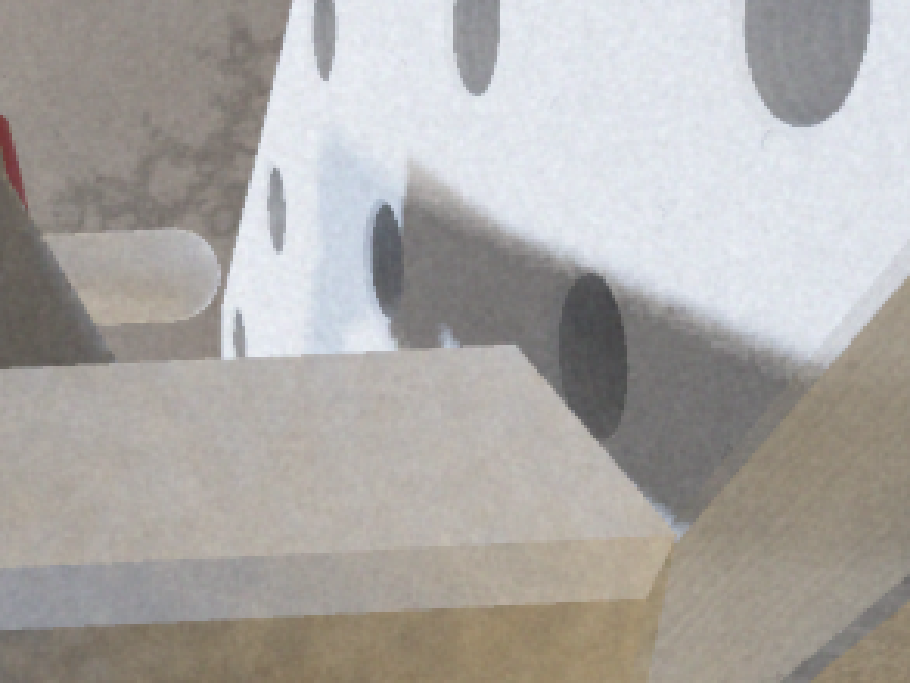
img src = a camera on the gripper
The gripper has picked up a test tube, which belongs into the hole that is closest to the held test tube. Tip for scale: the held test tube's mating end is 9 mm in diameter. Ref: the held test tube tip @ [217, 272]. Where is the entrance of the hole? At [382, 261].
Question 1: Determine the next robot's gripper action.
It's lined up and straight, so slide it straight in.
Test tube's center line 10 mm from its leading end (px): [115, 277]
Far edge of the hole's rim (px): [365, 262]
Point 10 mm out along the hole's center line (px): [280, 266]
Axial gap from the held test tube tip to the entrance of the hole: 16.3 mm
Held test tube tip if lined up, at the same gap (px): [216, 270]
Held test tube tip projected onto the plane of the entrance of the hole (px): [384, 263]
